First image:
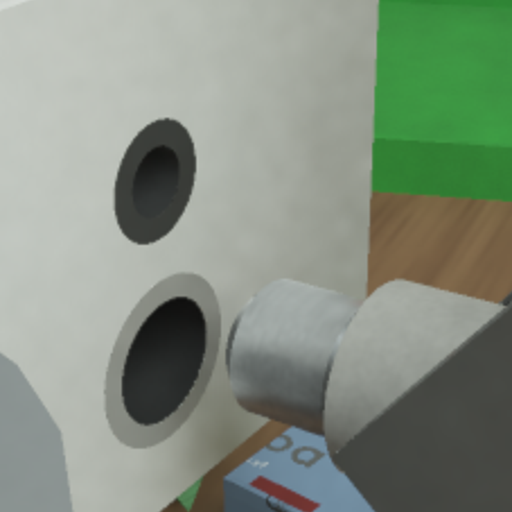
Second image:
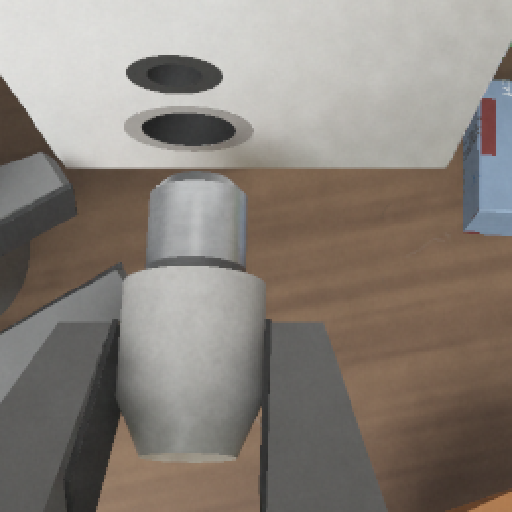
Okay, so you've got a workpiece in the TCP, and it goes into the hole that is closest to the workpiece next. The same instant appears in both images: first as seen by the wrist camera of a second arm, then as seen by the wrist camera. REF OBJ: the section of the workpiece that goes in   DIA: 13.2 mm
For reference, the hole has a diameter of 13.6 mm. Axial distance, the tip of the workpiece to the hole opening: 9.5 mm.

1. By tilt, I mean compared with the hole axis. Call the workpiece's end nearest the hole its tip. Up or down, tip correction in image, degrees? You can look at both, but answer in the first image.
Up 3°
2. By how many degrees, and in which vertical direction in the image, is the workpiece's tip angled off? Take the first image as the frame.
3° down
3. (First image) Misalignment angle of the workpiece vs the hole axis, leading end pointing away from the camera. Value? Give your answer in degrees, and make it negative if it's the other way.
3
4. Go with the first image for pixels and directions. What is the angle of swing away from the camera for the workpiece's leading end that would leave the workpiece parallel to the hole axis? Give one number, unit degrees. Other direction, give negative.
-3
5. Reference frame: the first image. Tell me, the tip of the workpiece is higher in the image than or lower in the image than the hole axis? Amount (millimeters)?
Higher, 4.9 mm
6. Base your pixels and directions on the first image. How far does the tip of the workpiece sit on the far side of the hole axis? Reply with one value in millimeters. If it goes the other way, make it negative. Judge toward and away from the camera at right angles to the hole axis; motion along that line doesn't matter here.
-1.2
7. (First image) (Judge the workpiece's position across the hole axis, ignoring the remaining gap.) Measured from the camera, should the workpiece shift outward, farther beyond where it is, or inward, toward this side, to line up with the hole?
Outward
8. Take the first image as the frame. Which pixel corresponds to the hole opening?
(165, 361)
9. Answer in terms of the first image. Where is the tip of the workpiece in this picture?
(254, 341)
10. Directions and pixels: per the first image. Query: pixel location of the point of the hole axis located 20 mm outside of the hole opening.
(333, 427)
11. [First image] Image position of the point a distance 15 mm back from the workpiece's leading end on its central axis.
(388, 381)
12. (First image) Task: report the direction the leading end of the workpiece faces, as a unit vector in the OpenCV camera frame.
[-0.82, -0.24, 0.51]
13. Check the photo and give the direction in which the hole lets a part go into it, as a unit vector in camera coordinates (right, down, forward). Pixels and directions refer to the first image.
[-0.83, -0.30, 0.48]
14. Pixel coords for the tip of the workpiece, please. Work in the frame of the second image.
(199, 184)
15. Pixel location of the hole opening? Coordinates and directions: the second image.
(189, 129)
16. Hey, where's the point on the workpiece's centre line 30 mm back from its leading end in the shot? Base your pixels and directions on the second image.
(190, 411)
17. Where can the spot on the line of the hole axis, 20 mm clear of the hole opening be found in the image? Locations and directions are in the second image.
(184, 267)
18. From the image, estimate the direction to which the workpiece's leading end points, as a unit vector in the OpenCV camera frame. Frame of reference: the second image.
[0.00, -0.92, 0.39]
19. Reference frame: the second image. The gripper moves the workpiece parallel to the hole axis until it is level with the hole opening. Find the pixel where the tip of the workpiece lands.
(201, 118)
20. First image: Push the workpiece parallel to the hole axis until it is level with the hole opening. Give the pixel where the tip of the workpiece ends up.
(176, 312)
